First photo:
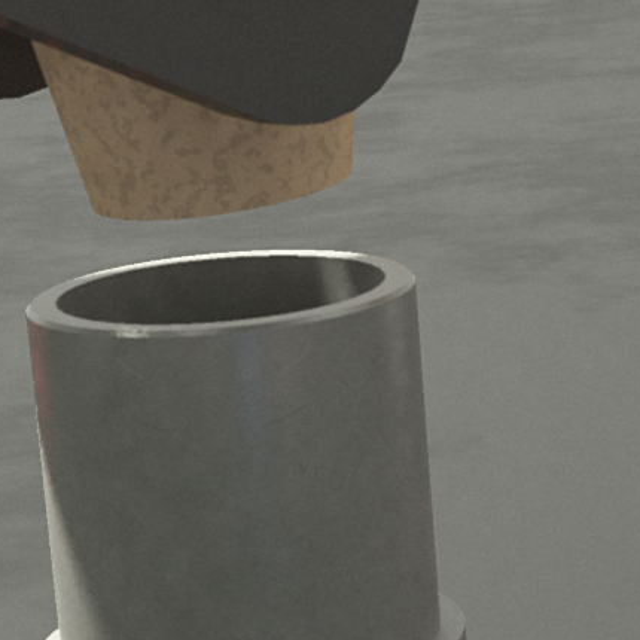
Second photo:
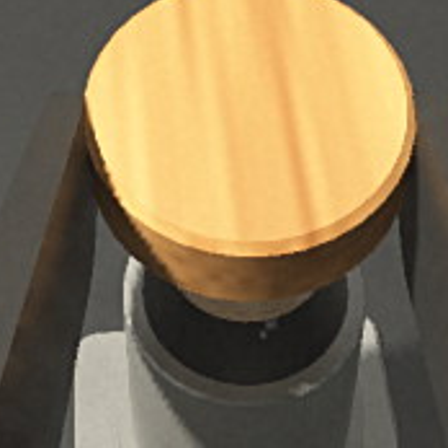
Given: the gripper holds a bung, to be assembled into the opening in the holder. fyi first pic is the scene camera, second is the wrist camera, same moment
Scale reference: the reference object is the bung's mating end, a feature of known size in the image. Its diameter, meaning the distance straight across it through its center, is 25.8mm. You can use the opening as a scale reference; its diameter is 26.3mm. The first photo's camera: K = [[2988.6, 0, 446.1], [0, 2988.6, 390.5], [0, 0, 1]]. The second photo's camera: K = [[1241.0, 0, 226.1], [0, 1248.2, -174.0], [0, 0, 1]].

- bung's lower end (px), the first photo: (222, 187)
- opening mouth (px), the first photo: (221, 288)
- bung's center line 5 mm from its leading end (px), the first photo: (212, 125)
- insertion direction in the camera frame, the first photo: [0.07, 0.97, 0.23]
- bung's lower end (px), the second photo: (246, 241)
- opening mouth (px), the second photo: (245, 285)
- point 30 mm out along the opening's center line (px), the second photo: (251, 131)
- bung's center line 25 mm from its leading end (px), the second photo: (249, 120)
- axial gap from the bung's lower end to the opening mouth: 7.9 mm
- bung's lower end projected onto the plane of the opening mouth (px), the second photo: (245, 278)
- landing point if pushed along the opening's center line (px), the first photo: (231, 285)

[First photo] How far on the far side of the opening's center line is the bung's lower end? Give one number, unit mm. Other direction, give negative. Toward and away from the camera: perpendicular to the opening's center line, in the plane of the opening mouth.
0.6

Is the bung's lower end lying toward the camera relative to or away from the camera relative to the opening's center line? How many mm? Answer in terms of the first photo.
away, 0.6 mm

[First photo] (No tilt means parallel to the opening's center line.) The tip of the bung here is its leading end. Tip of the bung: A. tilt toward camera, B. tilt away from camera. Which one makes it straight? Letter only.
A

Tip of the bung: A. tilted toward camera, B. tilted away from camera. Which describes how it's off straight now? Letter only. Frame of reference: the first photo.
B

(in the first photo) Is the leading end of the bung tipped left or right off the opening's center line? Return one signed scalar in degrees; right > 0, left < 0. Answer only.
4

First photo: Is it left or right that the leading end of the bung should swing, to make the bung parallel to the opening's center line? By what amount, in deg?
left, 4 degrees

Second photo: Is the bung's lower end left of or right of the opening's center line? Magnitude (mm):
left, 0.1 mm

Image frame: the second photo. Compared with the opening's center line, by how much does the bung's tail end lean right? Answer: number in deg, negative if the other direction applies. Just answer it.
-1
